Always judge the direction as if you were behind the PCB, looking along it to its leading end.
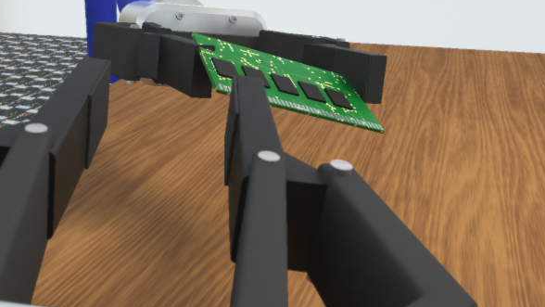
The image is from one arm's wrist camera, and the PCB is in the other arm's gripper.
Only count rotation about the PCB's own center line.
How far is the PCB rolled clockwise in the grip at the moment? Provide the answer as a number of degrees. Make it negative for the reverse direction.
-13

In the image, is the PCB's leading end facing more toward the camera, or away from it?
toward
